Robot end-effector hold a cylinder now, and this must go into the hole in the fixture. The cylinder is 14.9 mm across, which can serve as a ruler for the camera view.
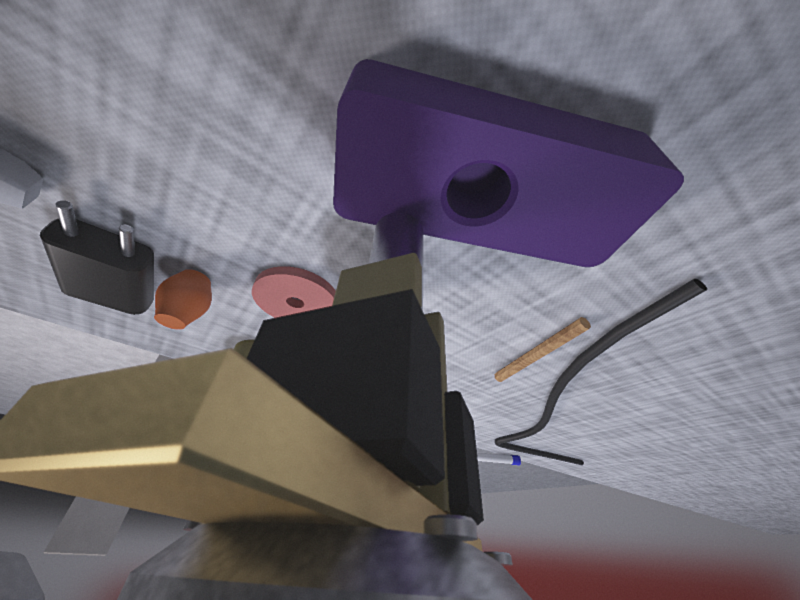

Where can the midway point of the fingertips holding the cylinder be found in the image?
(396, 298)
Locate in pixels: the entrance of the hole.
(478, 196)
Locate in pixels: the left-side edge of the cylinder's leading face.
(375, 235)
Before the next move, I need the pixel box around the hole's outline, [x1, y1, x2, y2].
[446, 166, 511, 221]
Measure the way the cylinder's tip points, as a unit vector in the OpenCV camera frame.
[0.05, -0.74, 0.67]
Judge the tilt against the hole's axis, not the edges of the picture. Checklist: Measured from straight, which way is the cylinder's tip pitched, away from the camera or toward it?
The tip is pitched 4° away from the camera.
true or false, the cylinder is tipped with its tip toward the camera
false
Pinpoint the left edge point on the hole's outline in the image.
(446, 198)
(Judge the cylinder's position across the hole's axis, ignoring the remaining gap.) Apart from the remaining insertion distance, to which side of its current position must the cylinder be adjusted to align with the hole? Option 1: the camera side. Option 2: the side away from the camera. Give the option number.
1
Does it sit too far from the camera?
Yes.
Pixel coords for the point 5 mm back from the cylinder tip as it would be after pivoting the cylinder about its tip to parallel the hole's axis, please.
(398, 245)
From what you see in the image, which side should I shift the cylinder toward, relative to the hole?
The right
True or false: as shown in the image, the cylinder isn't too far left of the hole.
False
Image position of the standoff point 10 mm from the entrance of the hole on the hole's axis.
(482, 219)
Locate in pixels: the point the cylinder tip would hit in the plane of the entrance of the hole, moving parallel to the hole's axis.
(399, 228)
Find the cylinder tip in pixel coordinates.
(399, 233)
